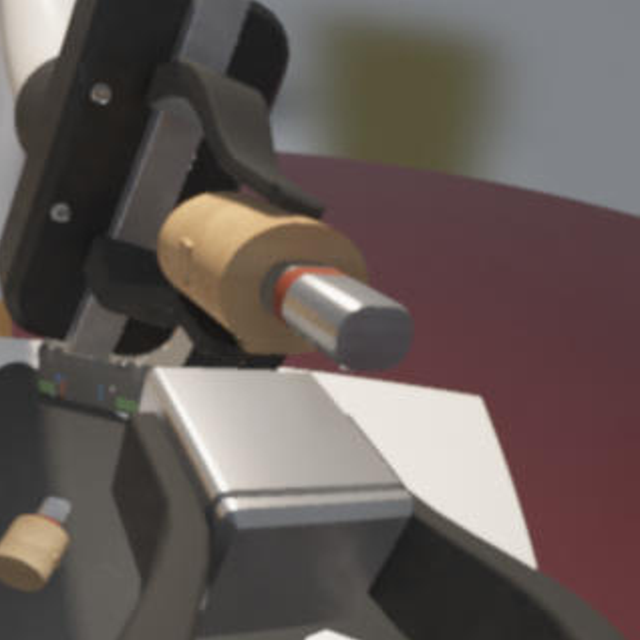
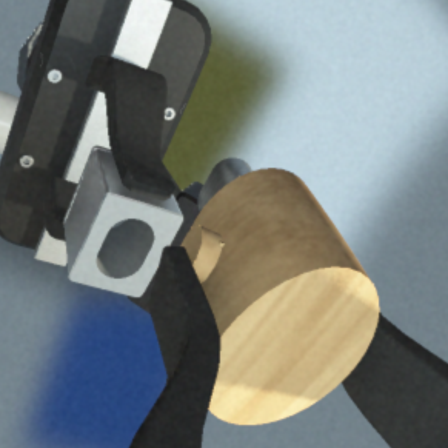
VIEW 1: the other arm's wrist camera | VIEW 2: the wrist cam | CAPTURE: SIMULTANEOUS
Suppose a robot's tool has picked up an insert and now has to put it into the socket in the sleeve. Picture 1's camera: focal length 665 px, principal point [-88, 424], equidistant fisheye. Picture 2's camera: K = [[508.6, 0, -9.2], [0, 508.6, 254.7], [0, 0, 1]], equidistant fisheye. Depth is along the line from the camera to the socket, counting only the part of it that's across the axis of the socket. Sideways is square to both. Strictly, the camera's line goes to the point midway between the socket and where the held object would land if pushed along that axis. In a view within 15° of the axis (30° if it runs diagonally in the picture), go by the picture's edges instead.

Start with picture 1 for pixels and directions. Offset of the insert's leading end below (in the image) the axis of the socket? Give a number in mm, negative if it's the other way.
-26.5

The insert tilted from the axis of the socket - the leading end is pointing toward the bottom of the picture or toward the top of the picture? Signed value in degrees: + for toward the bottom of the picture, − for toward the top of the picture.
-6

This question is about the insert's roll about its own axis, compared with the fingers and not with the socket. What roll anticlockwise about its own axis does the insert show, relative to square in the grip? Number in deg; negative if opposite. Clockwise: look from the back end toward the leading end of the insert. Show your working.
Across its leading end, its midline runs from [369, 370] to [382, 306]
Square in the fingers, that would run from [362, 369] to [389, 308]
So it's rolled about 16° clockwise
Final answer: -16

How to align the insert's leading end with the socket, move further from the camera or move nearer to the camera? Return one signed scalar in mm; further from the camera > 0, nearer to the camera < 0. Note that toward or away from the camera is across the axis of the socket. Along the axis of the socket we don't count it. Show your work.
Leading end at [376, 339], socket at [218, 430]
Gap along the axis ≈ 0.8 mm
Pushed straight in, it lands at [379, 342]
Its miss has a component of 43.7 px further from the camera
Scale that way ≈ 4.96 px/mm
Offset = 43.7 / 4.96 = 8.8 mm
Final answer: -8.8

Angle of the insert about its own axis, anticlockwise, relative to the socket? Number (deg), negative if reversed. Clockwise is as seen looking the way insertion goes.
-2
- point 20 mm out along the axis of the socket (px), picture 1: [174, 360]
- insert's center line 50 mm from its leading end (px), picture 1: [233, 252]
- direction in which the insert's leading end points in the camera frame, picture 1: [0.01, 0.47, -0.88]
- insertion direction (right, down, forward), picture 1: [0.00, 0.57, -0.82]
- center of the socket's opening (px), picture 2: [125, 249]
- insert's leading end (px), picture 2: [224, 188]
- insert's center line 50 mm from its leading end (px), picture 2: [285, 339]
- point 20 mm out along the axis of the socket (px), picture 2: [138, 304]
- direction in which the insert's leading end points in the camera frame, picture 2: [0.19, -0.55, 0.81]
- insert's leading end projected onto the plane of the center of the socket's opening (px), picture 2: [223, 186]

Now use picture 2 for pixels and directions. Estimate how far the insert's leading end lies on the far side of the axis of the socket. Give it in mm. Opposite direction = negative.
-5.2

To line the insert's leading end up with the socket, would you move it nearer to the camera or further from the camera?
further
